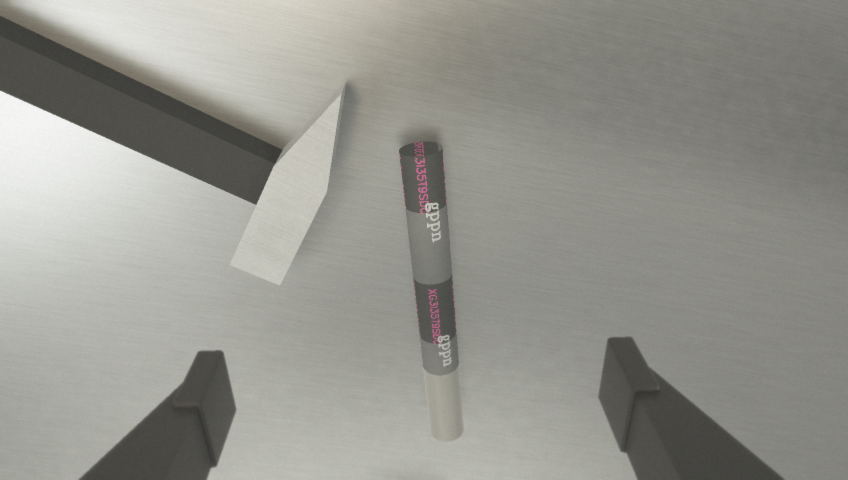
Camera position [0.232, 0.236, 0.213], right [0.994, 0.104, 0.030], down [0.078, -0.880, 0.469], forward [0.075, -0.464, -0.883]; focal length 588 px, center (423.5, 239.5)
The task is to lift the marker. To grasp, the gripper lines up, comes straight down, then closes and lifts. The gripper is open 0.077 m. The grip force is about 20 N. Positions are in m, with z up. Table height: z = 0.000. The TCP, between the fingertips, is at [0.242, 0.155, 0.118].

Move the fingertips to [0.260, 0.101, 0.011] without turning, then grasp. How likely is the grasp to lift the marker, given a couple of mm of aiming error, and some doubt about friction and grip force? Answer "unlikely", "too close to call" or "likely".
too close to call

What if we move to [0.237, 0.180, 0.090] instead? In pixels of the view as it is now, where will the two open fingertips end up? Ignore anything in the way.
[237, 212] and [573, 202]

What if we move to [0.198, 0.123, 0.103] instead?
[74, 426] and [385, 415]
